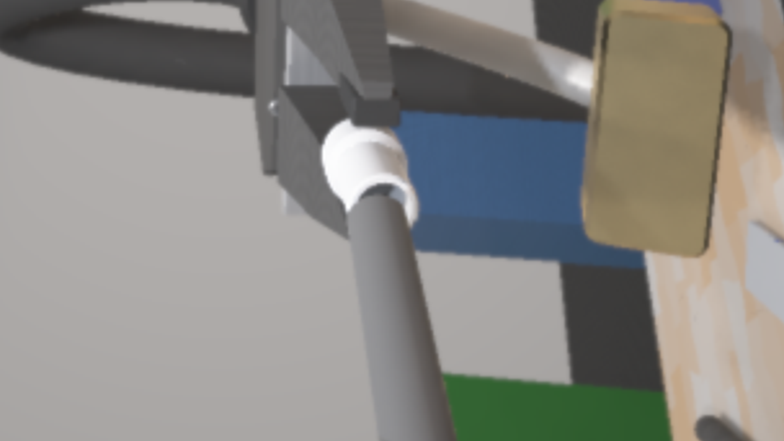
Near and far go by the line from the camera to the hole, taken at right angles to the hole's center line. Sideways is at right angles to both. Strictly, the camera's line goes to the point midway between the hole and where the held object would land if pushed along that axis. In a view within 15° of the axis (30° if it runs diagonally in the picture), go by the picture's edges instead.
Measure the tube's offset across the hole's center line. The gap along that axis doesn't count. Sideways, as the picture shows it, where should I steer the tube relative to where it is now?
Further right

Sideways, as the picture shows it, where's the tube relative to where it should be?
Too far left

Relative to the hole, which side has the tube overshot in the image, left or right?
Left

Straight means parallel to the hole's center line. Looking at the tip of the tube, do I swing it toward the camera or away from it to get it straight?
Away

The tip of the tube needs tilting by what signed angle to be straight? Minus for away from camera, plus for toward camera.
-17.5°

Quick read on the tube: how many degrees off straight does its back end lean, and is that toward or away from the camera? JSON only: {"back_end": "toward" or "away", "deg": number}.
{"back_end": "away", "deg": 17.5}

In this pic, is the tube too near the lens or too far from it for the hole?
Too near

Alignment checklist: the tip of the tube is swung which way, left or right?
right

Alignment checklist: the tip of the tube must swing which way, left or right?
left

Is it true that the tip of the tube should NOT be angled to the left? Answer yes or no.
no
